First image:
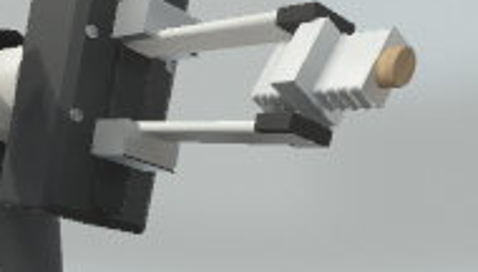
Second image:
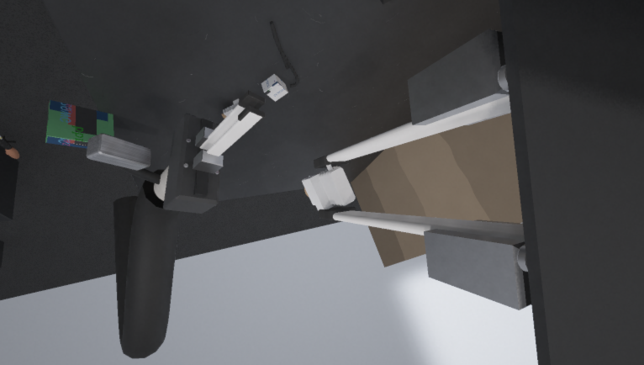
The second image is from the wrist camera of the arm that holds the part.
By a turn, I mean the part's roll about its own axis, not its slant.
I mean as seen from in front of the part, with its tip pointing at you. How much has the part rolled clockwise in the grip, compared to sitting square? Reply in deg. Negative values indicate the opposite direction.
19.7

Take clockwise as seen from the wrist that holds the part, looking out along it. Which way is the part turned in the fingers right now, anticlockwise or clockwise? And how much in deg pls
anticlockwise, 19.7 degrees

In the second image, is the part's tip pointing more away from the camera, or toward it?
away

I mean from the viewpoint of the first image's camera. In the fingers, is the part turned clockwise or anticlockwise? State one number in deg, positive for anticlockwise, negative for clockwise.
-19.7
